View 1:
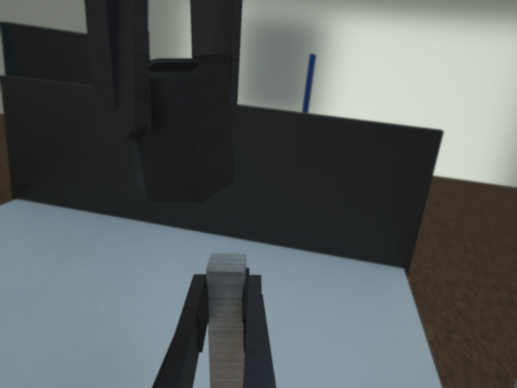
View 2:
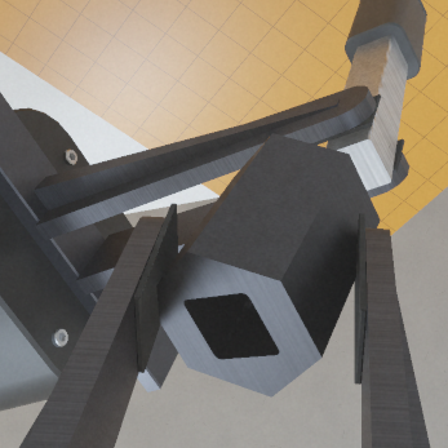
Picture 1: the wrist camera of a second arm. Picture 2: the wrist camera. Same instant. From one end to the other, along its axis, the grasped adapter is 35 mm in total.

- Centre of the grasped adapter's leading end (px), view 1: (185, 182)
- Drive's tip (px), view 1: (226, 262)
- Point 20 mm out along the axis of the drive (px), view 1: (225, 207)
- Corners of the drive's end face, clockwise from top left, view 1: (210, 253), (246, 254), (244, 271), (205, 270)
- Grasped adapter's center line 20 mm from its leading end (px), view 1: (178, 120)
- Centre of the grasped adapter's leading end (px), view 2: (305, 197)
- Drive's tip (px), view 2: (357, 168)
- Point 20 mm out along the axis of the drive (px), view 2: (345, 218)
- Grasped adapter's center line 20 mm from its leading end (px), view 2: (267, 264)
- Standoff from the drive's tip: 28.8 mm
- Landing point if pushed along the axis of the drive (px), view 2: (328, 127)
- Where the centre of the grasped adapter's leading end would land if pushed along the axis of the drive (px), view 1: (189, 263)
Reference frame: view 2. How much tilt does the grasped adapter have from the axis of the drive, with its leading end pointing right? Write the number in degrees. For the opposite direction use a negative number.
+9
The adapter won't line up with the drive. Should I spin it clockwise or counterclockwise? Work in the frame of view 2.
Spin it 2° counterclockwise.
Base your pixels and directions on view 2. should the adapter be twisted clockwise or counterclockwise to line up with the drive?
counterclockwise
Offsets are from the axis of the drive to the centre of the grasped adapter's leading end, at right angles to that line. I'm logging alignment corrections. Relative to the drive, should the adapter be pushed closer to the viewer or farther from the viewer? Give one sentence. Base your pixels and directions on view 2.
It should be pushed farther from the viewer.
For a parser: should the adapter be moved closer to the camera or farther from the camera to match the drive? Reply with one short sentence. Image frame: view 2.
It should be moved farther from the camera.
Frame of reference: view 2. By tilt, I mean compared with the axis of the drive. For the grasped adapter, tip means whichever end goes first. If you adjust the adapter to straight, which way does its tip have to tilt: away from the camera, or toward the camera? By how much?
Away from the camera, 6 degrees
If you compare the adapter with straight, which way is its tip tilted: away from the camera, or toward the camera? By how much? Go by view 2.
Toward the camera, 6 degrees
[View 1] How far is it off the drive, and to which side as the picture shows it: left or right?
12.7 mm to the left
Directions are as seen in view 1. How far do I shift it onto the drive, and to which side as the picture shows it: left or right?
12.7 mm to the right
